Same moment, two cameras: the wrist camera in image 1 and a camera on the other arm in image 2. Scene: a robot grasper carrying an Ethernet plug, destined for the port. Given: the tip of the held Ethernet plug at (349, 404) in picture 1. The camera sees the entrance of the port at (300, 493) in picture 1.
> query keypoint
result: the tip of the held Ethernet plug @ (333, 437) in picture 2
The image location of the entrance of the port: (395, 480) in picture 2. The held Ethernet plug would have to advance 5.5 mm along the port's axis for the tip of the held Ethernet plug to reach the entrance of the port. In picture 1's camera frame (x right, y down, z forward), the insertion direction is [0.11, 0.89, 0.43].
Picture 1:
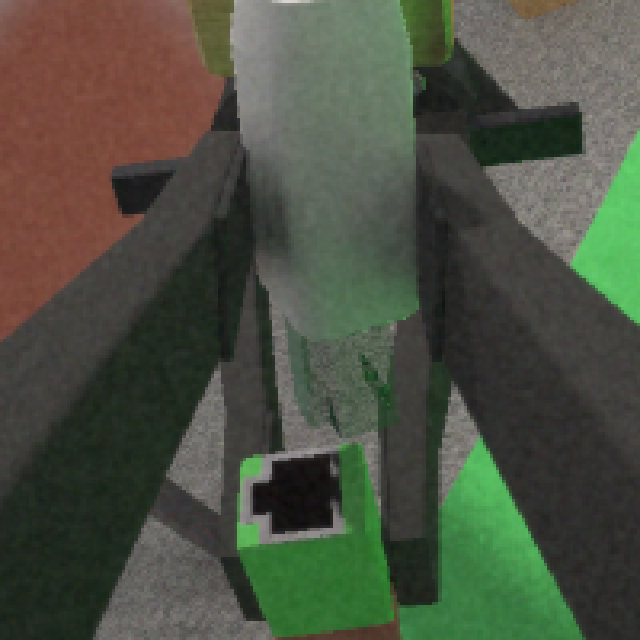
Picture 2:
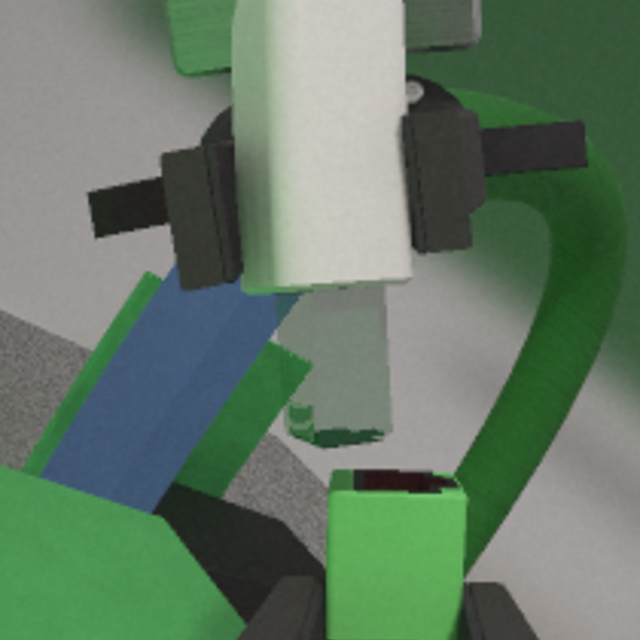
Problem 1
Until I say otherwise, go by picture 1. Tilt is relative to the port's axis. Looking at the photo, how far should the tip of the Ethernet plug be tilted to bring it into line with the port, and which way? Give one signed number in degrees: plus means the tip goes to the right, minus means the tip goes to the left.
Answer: 6°
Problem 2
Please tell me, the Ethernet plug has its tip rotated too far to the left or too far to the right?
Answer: Too far to the left.
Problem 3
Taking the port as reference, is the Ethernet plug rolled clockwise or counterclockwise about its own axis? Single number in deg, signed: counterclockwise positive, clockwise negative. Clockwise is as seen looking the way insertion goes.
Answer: 22
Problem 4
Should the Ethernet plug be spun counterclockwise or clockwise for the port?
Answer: Clockwise
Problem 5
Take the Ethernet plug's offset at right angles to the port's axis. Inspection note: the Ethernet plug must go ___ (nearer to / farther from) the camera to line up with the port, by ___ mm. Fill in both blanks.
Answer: Nearer to, 6.3 mm
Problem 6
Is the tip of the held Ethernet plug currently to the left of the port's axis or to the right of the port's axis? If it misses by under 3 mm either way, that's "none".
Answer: Right
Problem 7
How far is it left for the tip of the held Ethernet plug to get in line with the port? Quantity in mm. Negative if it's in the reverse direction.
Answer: 7.9
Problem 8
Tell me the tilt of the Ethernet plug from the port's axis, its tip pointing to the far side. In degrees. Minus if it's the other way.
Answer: -1
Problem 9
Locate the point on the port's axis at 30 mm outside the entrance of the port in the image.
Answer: (235, 269)
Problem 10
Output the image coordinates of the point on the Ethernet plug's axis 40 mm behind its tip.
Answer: (319, 66)
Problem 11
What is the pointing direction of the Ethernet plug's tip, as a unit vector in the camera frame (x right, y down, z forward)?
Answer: [0.01, 0.92, 0.39]
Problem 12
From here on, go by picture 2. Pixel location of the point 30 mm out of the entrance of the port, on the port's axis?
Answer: (409, 205)
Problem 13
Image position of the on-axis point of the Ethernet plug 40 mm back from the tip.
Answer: (314, 42)
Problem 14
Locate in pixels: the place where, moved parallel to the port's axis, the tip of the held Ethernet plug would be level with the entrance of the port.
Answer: (331, 491)
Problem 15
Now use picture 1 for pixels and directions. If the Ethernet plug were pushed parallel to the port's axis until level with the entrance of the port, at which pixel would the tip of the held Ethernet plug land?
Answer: (358, 439)
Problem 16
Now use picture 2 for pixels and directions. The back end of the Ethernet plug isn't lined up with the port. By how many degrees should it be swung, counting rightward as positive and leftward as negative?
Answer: +6°
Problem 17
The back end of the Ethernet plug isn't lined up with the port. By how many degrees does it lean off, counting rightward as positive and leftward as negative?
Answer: -6°
